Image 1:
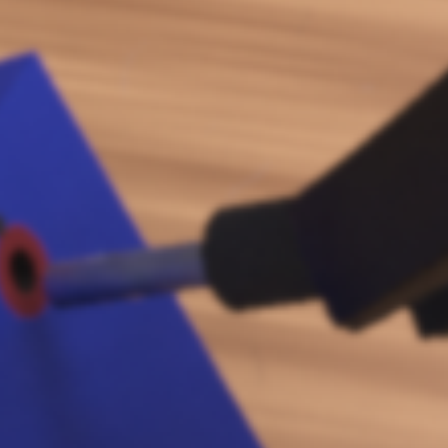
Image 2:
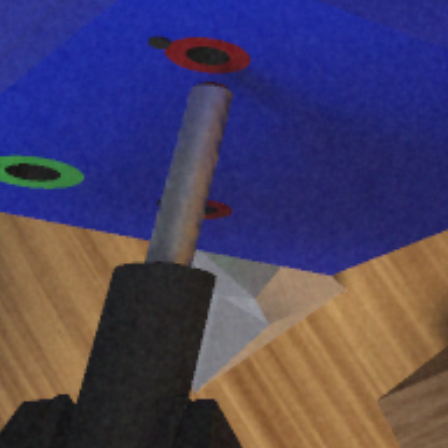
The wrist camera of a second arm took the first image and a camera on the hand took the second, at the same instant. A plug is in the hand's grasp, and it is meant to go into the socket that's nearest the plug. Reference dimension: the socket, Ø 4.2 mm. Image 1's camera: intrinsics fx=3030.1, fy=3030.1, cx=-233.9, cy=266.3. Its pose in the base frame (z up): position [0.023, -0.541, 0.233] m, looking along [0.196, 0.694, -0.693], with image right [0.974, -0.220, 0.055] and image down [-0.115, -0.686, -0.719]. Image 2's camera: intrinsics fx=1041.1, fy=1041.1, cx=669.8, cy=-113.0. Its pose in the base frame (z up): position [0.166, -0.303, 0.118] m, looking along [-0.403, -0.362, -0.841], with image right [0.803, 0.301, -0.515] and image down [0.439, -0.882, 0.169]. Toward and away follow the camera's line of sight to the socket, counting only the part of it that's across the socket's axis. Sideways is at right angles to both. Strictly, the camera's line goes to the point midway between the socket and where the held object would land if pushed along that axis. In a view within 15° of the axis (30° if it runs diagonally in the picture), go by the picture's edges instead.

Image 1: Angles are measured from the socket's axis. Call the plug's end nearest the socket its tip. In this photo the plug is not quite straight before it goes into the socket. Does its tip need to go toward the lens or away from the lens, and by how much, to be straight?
Toward the lens, 3°
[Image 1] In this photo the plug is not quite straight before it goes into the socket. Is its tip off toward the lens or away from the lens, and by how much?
Away from the lens, 3°
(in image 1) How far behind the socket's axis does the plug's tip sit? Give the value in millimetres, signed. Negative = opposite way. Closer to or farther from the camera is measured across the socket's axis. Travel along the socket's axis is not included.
0.1
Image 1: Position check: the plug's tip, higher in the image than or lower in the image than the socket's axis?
lower
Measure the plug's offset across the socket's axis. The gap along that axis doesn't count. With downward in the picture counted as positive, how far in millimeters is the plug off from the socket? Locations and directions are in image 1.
+1.8 mm
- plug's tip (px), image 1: [53, 287]
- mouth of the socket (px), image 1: [22, 271]
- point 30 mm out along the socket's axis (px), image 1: [334, 209]
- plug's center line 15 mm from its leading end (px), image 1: [201, 264]
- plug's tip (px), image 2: [213, 86]
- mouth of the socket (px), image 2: [208, 55]
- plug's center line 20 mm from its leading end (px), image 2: [160, 297]
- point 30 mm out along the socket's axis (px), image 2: [132, 381]
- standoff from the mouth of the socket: 2.6 mm
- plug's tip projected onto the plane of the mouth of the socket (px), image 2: [218, 63]
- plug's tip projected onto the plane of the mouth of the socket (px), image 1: [27, 291]
